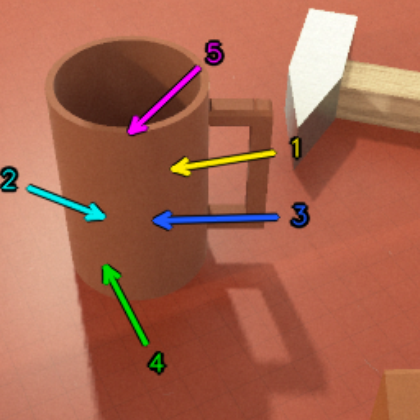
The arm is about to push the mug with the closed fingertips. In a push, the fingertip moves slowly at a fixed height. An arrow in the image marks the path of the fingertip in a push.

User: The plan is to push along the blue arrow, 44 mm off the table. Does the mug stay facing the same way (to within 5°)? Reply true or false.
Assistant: false
